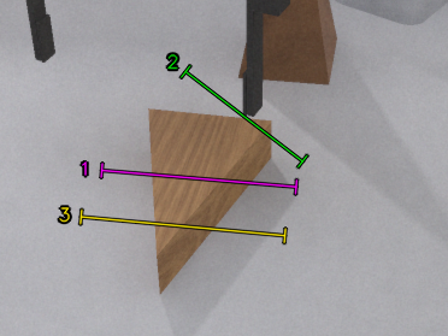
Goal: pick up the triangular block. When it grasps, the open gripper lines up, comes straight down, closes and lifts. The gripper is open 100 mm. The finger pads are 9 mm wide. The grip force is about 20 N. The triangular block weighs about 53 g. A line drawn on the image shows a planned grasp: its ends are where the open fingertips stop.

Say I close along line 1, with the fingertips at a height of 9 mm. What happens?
It's held firmly, and lifts cleanly.
